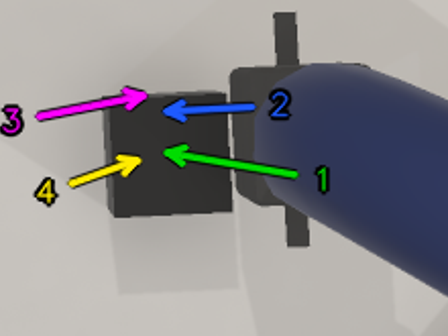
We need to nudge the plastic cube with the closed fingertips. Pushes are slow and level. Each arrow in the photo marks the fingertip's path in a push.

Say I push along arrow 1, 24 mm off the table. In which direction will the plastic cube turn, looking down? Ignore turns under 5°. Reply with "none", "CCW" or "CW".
none
